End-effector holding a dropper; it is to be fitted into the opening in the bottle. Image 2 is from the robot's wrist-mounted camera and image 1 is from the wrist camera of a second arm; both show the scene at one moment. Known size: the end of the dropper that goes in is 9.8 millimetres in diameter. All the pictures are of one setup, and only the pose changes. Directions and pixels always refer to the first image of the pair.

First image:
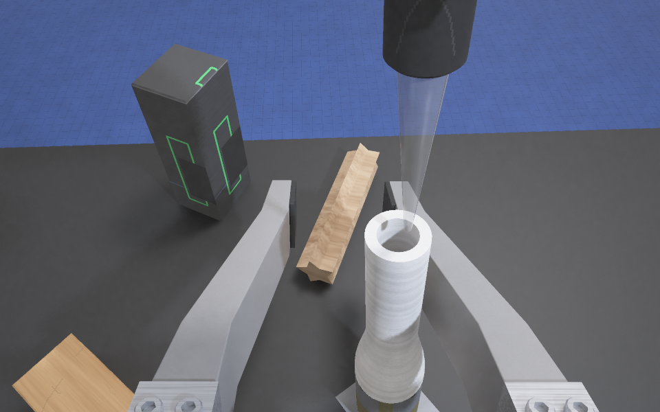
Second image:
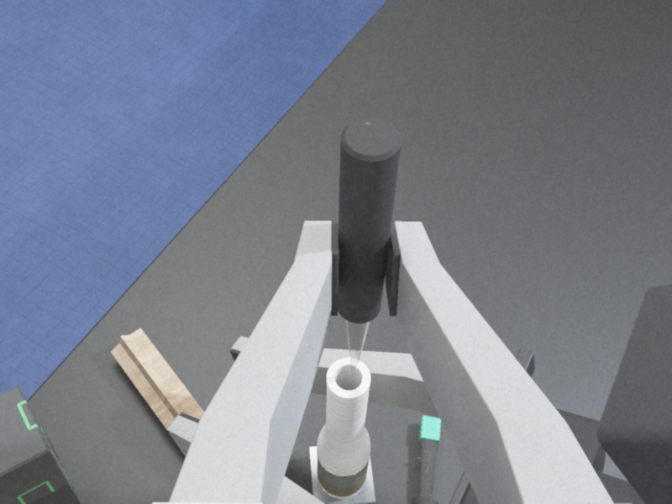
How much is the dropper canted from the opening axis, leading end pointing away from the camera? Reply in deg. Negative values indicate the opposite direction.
0
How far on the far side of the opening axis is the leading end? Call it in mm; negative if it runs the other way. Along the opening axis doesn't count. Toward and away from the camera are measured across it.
-0.7
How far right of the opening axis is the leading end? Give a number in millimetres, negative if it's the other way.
+2.3
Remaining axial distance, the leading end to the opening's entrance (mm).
3.7 mm

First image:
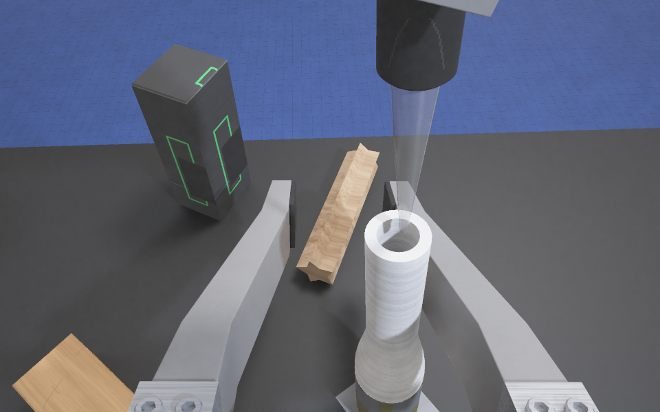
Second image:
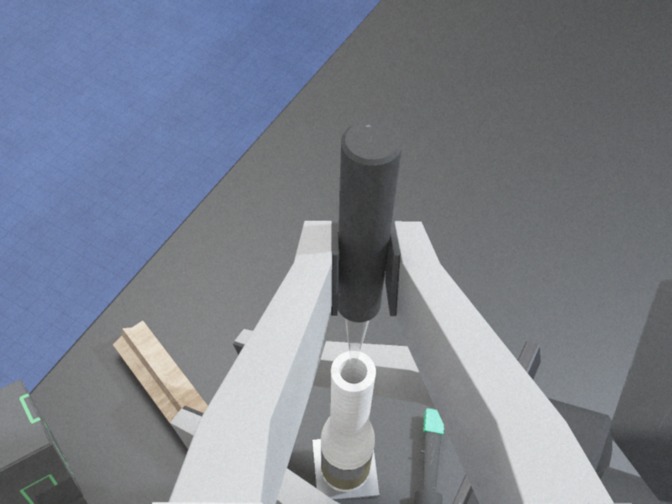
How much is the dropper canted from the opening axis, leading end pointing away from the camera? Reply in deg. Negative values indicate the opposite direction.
0
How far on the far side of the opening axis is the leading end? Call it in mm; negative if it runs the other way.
+1.1
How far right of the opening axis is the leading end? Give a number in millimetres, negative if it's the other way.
+1.3
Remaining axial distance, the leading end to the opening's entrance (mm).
0.2 mm

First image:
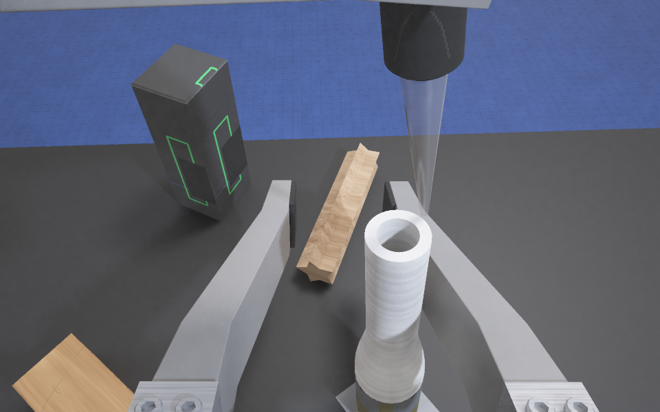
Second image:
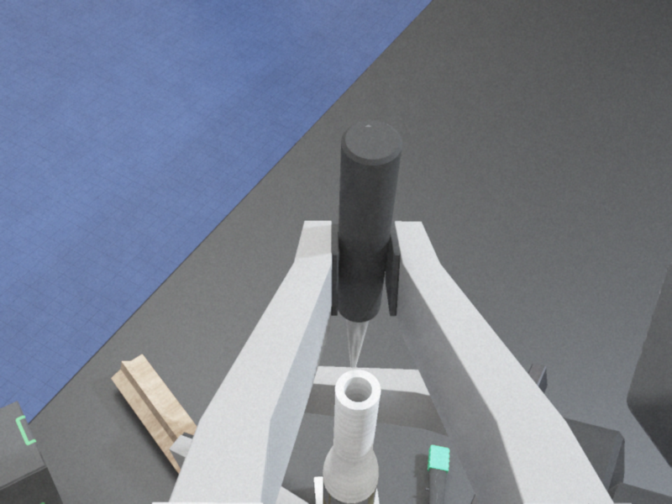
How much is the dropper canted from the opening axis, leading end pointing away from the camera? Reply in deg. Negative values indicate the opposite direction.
+4
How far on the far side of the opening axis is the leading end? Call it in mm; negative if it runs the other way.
+7.5
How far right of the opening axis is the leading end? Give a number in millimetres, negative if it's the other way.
+6.2
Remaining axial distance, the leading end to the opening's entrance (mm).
0.7 mm

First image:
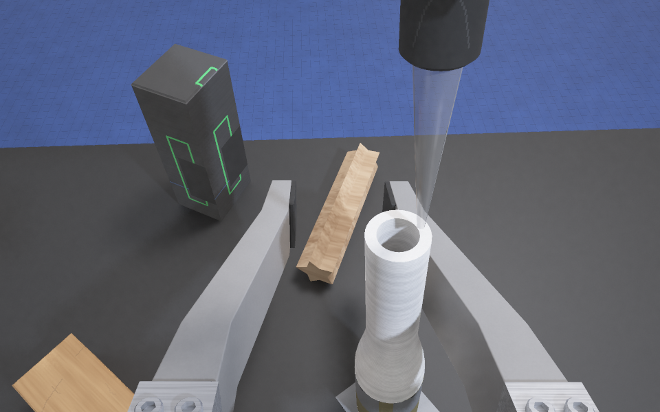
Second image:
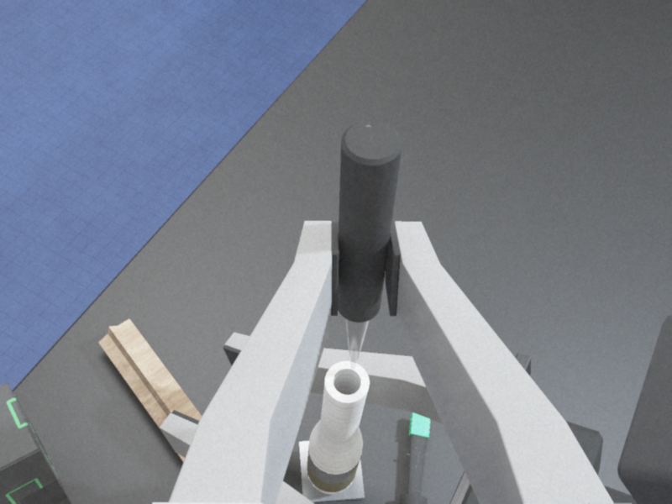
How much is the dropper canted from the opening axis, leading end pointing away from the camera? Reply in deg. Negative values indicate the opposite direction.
-3
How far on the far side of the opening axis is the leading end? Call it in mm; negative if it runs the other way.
+1.7
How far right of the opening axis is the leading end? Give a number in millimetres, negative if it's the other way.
+5.5
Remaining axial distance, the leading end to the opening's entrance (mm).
2.3 mm
